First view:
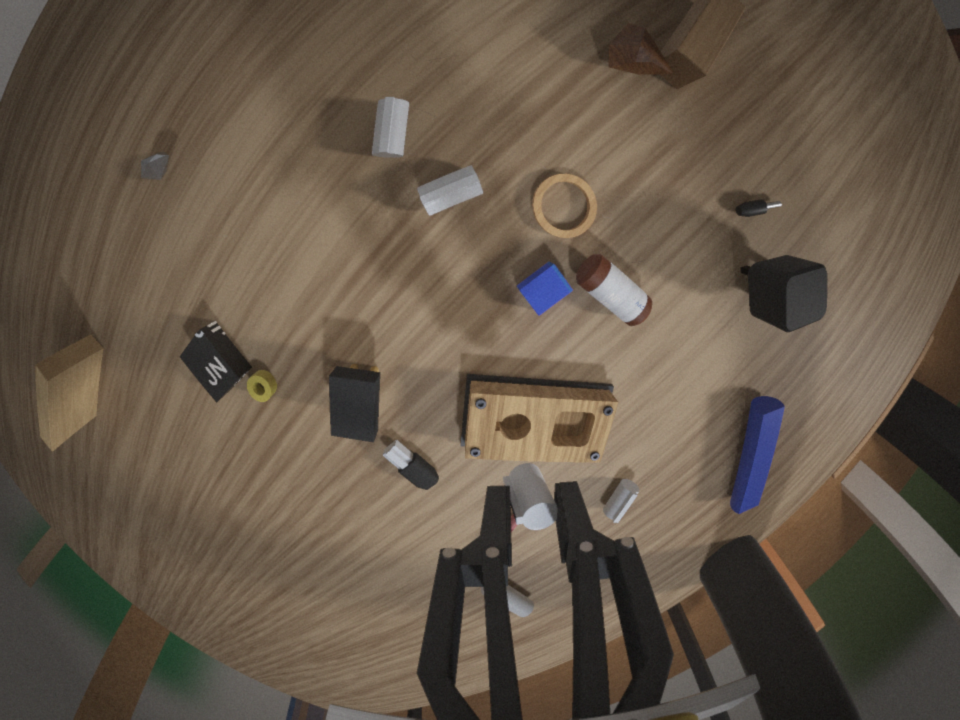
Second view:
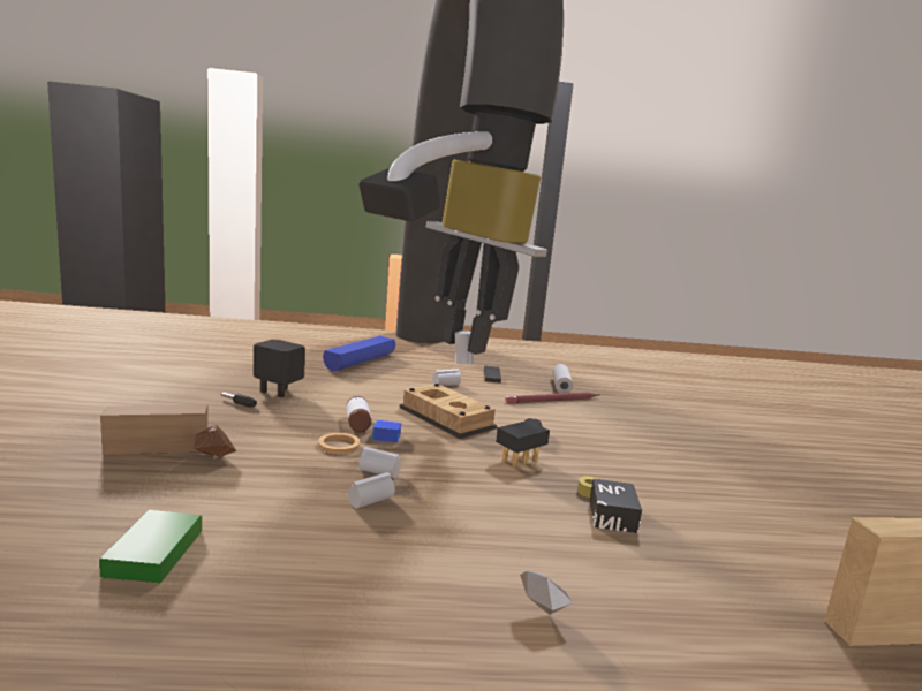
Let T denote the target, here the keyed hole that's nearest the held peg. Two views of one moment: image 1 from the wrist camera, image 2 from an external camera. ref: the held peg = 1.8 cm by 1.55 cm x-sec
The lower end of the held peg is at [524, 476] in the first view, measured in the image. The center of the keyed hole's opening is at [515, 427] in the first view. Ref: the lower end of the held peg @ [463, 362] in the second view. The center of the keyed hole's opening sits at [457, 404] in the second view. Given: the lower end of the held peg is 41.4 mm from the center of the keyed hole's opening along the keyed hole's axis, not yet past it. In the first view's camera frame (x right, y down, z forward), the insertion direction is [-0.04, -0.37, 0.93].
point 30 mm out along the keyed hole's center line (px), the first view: [522, 459]
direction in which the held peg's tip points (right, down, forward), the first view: [-0.14, -0.34, 0.93]
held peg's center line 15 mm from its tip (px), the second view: [463, 346]
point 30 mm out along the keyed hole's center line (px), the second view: [460, 374]
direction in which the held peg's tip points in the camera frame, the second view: [0.01, 0.98, 0.21]
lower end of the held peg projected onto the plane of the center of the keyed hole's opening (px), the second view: [459, 404]
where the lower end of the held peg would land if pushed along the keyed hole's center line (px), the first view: [514, 429]

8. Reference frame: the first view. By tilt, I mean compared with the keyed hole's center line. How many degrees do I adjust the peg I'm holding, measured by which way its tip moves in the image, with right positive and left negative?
6°

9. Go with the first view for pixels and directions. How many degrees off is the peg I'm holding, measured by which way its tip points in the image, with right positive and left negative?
-6°

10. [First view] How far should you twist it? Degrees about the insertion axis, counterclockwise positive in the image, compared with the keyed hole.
-10

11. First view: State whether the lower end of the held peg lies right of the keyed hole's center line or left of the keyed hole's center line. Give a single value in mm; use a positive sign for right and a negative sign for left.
-1.0

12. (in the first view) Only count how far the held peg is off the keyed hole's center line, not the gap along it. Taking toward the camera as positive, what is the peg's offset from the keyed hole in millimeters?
-1.3 mm
